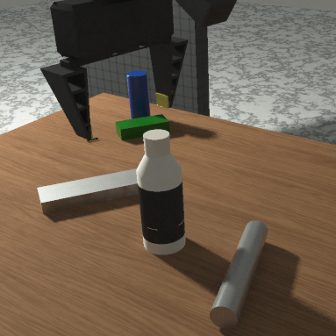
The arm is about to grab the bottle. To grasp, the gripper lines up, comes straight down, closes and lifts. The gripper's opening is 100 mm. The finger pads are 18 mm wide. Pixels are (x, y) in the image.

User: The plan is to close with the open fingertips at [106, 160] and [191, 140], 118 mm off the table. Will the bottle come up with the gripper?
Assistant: Yes.
